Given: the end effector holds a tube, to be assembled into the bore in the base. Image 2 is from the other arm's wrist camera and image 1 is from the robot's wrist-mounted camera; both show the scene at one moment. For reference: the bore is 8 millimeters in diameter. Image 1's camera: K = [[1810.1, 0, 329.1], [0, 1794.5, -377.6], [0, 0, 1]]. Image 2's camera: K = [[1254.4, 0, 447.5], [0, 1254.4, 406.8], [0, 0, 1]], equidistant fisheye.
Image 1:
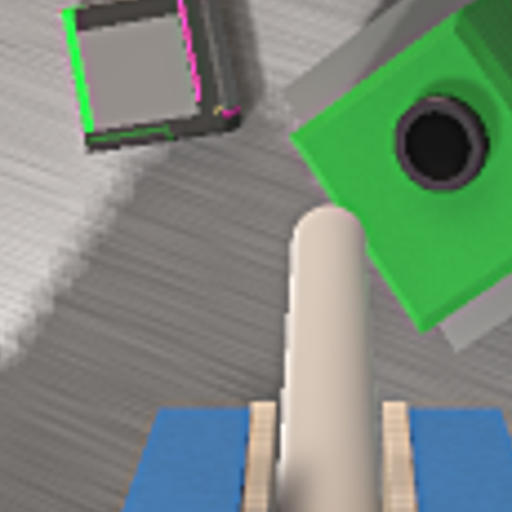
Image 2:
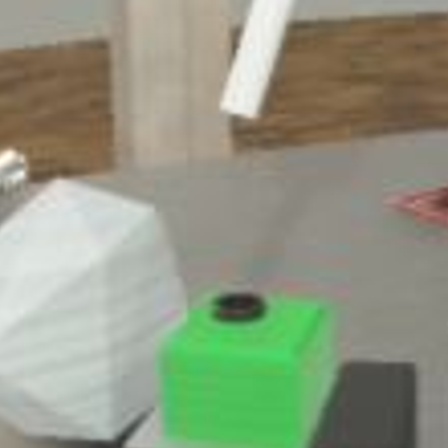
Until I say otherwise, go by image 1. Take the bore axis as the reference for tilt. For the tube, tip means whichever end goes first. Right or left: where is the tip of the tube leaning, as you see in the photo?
left
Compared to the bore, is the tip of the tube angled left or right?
Left.
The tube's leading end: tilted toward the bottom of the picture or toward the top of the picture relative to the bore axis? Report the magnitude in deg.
Up, 2°
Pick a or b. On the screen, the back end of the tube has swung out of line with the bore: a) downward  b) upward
a
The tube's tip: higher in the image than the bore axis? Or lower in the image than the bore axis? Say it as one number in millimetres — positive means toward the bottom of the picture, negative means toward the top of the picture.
0
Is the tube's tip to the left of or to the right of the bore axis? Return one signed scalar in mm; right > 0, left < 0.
+1
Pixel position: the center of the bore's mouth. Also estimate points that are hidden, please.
(437, 145)
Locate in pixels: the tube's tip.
(329, 242)
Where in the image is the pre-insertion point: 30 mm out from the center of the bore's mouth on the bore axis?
(351, 215)
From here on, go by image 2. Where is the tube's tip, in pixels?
(238, 112)
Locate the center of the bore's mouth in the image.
(238, 301)
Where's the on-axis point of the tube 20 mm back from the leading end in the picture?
(271, 11)
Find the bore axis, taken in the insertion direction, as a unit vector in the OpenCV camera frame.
[-0.04, 0.89, 0.45]
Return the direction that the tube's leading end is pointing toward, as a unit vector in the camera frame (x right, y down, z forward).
[-0.31, 0.92, 0.23]
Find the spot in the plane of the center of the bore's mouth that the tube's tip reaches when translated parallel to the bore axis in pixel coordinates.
(241, 301)
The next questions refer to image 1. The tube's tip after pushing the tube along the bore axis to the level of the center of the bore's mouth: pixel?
(442, 149)
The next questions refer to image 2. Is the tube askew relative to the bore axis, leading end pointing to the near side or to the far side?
Near side
